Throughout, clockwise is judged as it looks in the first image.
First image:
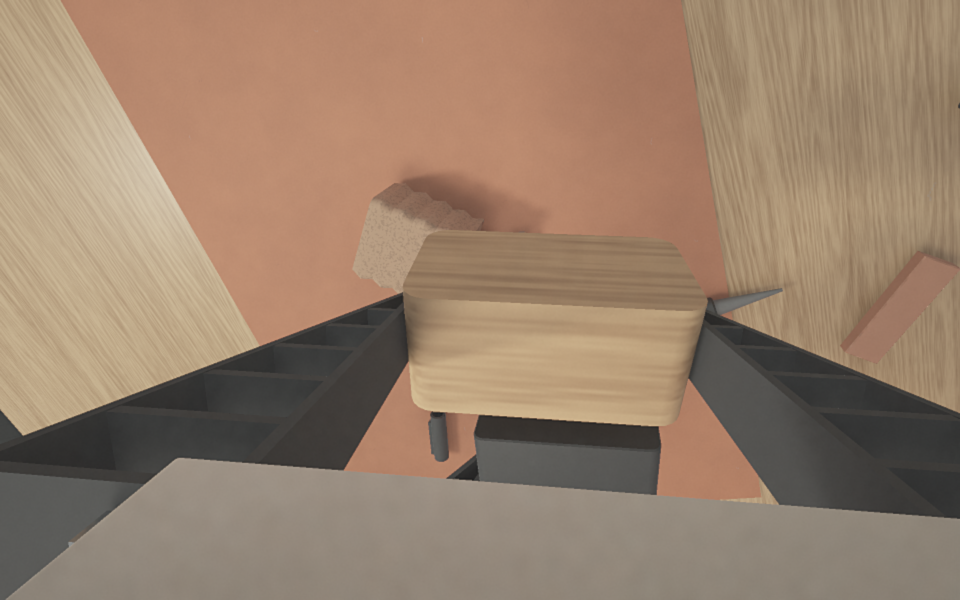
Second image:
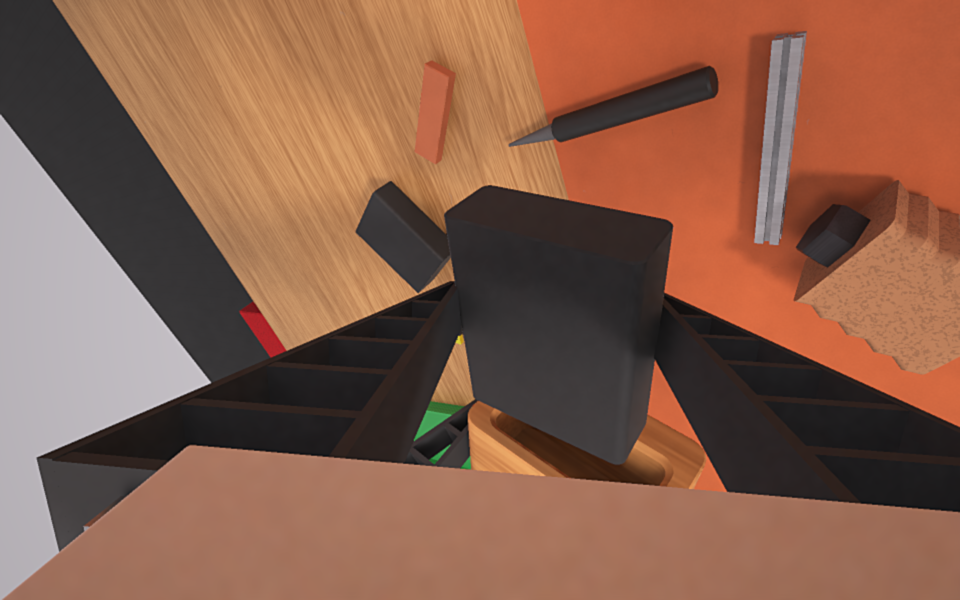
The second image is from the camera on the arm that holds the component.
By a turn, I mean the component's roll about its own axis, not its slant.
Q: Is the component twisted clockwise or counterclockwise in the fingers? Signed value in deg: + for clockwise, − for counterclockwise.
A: -29
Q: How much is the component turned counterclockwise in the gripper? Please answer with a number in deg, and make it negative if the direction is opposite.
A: 29
